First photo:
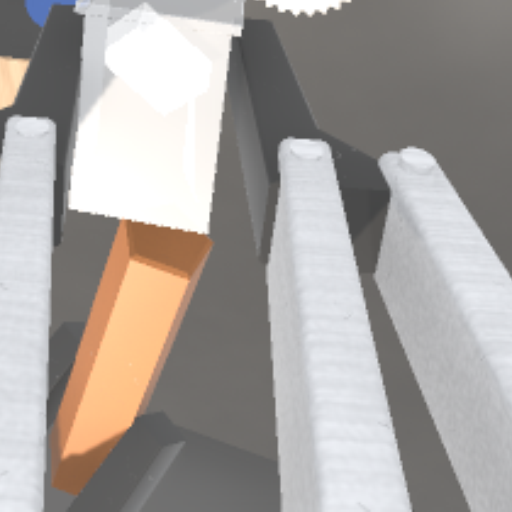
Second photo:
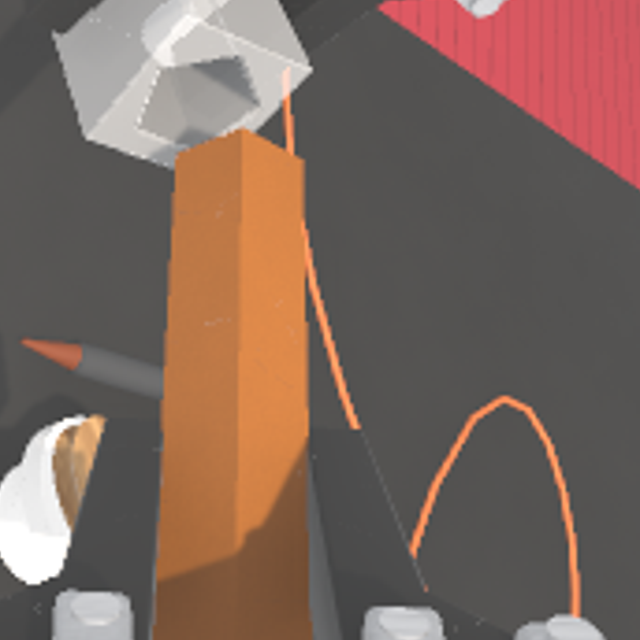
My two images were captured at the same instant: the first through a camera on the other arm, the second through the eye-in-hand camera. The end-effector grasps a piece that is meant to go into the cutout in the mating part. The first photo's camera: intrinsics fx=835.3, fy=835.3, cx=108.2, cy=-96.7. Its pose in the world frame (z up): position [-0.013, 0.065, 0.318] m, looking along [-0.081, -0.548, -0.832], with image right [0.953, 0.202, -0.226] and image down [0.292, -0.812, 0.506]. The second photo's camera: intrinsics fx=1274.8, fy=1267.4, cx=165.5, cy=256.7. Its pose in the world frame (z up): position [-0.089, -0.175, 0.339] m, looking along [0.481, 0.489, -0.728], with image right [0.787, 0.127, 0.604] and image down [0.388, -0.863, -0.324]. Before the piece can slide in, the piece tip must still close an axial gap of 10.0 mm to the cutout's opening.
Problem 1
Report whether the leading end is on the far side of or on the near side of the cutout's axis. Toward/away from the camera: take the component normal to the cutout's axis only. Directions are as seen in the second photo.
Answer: Far side
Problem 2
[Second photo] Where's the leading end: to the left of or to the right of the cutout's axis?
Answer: Right
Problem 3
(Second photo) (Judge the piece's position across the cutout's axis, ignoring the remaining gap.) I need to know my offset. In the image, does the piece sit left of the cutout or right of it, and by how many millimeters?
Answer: Right of it, 1.9 mm
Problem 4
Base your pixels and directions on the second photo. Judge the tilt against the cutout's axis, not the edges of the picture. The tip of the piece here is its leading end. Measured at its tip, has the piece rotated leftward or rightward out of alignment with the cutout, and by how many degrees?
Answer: Rightward, 18°
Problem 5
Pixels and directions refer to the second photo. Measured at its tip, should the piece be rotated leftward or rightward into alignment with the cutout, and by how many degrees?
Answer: Leftward, 18°
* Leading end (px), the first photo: (167, 235)
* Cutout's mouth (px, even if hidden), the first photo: (147, 185)
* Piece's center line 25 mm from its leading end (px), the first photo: (135, 320)
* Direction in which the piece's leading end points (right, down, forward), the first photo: [0.23, -0.87, -0.44]
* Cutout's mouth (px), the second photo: (199, 105)
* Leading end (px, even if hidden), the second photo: (238, 165)
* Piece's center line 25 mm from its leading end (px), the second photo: (235, 308)
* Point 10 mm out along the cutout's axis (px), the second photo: (218, 152)
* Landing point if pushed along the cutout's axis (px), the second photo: (219, 119)
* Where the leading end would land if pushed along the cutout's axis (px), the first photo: (172, 187)
